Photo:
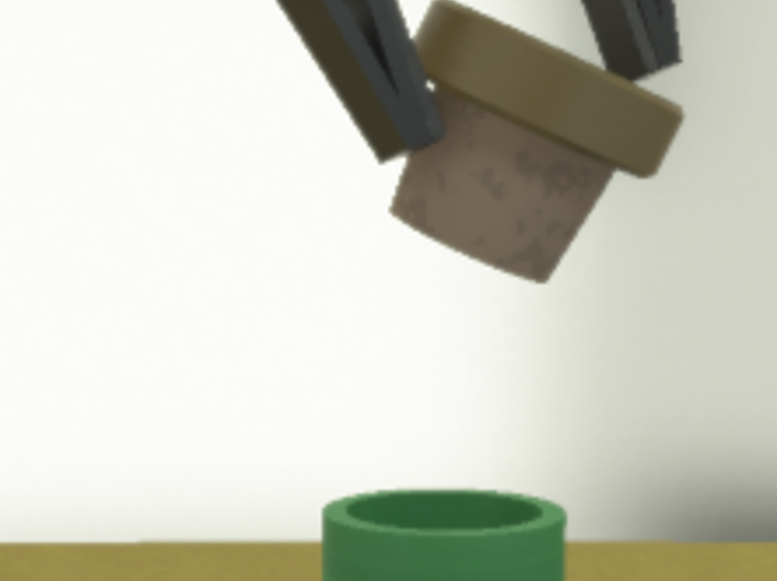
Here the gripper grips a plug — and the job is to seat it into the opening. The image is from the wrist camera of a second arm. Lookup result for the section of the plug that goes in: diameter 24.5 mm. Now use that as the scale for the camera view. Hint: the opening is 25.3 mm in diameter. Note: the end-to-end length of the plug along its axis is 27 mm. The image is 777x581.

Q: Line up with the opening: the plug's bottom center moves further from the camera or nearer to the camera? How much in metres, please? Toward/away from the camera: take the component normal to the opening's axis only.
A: Can't tell exactly from this view: somewhere between 0.0030 m nearer and 0.0070 m further. A closer look or another angle would help.

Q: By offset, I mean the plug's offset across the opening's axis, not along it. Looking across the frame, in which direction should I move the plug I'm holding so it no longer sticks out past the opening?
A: To the left.

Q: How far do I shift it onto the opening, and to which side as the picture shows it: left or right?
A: 2.1 mm to the left
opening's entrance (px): [444, 510]
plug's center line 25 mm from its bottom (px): [556, 62]
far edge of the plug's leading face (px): [470, 235]
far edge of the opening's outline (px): [444, 491]
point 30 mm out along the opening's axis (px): [450, 273]
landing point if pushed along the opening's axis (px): [460, 512]
